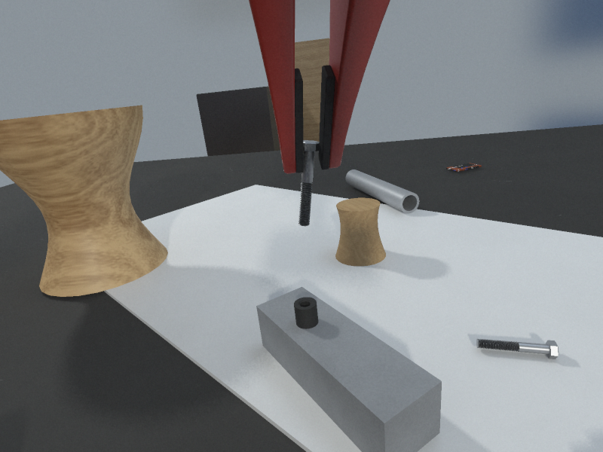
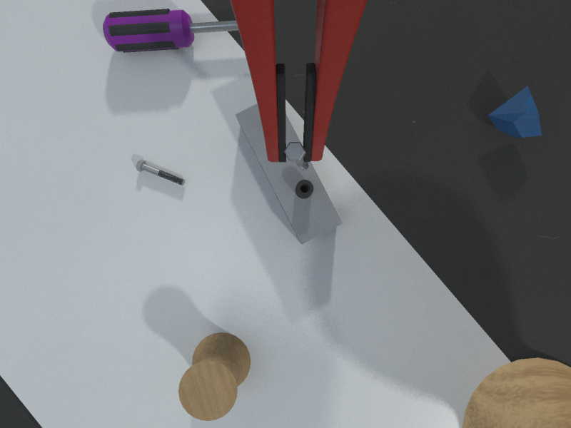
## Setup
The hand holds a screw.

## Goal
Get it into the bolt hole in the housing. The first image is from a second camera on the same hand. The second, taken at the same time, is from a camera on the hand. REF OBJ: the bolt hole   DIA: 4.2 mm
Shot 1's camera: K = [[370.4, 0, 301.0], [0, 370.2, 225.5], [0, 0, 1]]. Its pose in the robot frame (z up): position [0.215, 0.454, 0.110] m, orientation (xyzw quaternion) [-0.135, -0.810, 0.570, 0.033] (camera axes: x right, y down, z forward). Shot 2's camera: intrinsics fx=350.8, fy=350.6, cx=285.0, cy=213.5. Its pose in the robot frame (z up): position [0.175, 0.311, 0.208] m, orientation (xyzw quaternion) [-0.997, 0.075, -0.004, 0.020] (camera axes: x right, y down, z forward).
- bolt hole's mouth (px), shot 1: (305,303)
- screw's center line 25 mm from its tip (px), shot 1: (308,152)
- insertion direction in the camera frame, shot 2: [0.00, 0.04, 1.00]
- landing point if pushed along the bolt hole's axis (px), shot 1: (312,309)
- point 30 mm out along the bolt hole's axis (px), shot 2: (308,180)
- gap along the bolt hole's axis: 34.9 mm
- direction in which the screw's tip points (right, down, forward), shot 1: [-0.06, 0.94, 0.32]
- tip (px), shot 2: (303,165)
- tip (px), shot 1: (303,224)
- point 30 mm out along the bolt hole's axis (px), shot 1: (297,233)

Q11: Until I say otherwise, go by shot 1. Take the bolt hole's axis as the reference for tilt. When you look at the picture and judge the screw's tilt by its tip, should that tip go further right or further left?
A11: The tip should go further right.

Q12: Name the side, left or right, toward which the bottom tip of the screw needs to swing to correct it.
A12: right

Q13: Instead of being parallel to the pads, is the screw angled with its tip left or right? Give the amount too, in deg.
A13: left, 10°
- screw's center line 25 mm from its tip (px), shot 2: (296,153)
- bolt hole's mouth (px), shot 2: (304,188)

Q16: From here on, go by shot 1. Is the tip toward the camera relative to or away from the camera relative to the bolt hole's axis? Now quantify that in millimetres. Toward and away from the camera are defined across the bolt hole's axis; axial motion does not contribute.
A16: toward, 5.1 mm

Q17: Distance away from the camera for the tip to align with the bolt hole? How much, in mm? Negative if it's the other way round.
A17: 5.1
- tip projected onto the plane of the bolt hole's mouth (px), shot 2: (300,178)
